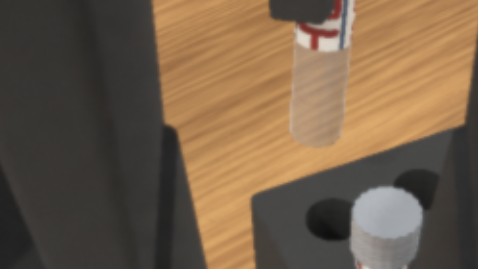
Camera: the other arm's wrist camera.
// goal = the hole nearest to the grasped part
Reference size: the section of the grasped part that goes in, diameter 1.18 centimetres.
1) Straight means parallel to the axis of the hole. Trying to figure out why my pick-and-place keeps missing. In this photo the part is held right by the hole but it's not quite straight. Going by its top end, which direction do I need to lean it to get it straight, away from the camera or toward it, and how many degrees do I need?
Toward the camera, 9°

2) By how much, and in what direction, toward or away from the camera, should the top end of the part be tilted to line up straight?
9° toward the camera

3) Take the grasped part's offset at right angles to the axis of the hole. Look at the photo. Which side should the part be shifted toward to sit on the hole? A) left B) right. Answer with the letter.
B

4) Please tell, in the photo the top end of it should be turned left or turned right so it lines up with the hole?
left

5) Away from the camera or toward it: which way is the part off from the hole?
away
